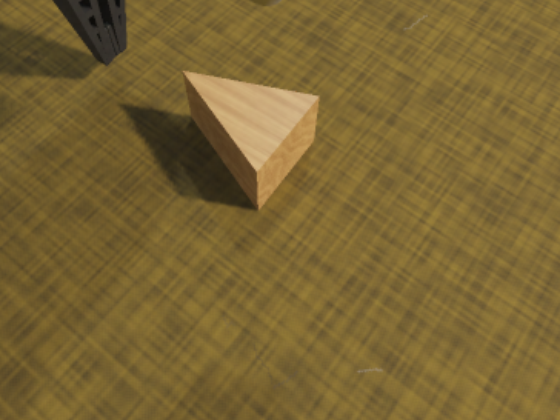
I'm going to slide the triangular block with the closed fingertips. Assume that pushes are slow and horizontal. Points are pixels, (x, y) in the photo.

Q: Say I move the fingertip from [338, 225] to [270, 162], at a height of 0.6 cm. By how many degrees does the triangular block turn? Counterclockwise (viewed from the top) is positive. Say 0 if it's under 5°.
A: 0
